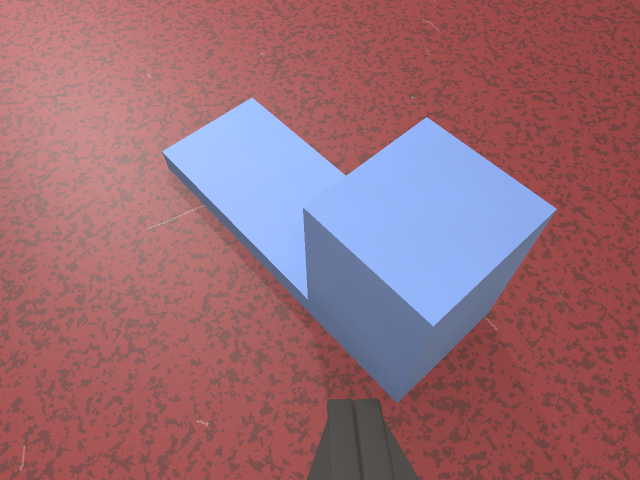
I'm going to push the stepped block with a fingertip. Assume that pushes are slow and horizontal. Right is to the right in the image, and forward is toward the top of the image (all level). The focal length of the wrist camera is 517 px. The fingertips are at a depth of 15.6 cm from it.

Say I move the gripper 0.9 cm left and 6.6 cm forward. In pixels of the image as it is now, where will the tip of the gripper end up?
(321, 227)

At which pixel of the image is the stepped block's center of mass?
(370, 246)

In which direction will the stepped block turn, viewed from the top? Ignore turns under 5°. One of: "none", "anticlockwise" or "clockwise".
clockwise
